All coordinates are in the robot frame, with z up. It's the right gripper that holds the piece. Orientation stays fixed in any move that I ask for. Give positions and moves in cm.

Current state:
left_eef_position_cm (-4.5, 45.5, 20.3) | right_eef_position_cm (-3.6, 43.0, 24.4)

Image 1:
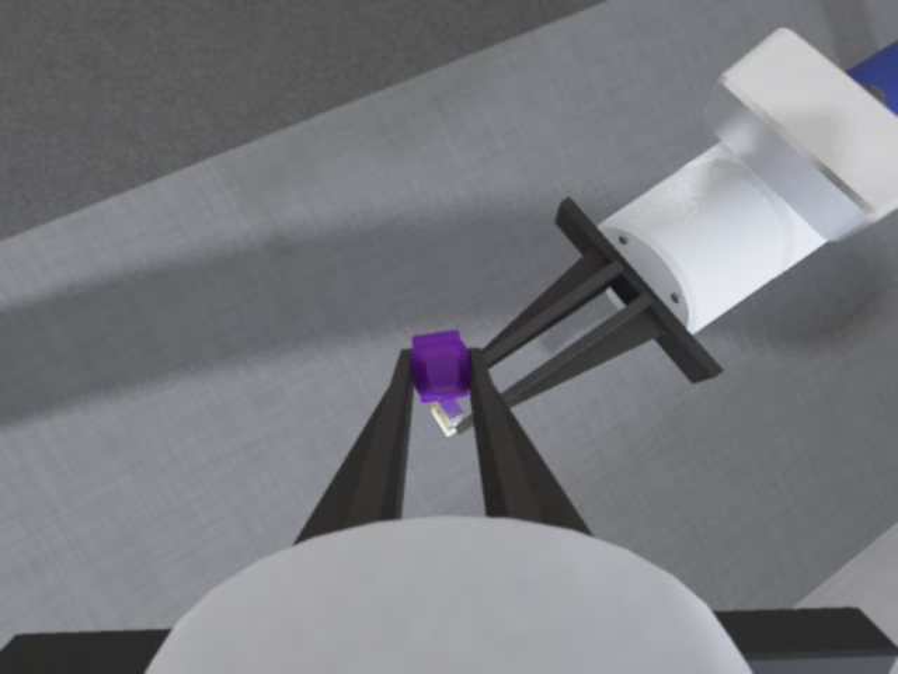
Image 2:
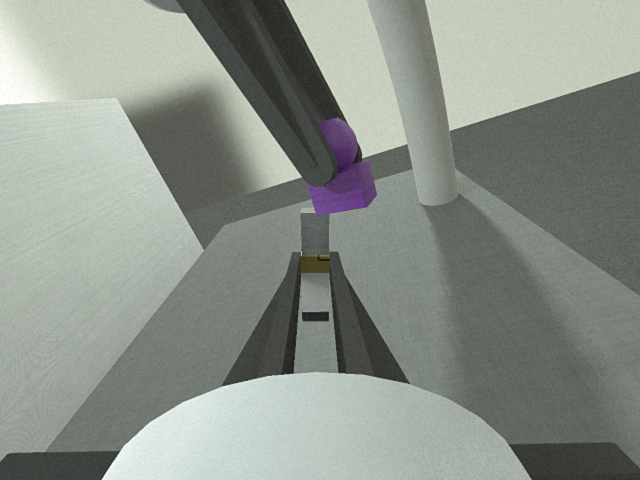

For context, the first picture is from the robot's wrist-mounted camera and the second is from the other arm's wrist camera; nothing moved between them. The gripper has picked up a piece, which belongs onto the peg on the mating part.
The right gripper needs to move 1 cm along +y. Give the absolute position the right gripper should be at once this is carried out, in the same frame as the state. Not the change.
(-3.6, 44.0, 24.4)
